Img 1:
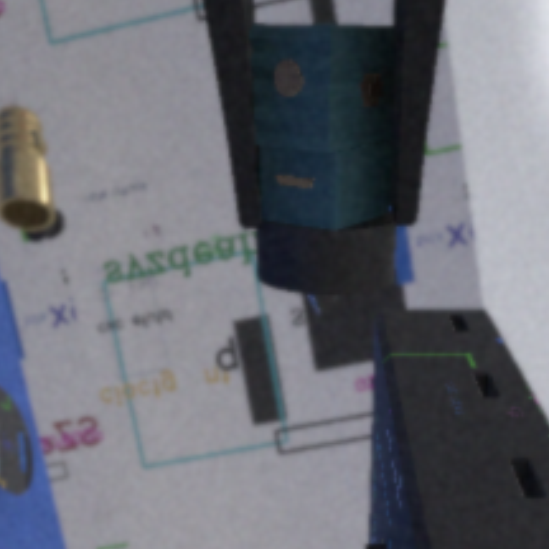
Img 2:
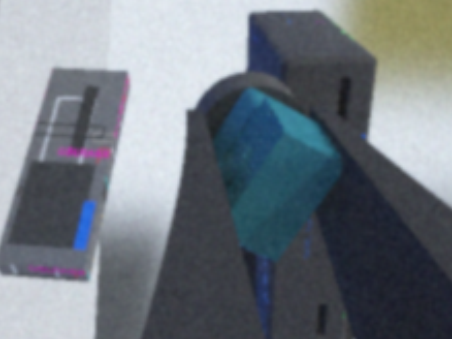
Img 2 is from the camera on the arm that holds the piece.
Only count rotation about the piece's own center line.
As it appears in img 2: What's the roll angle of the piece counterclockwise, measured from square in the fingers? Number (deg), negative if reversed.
-31

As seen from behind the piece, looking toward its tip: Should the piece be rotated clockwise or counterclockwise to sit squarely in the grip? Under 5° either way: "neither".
counterclockwise

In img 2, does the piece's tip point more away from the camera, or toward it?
away
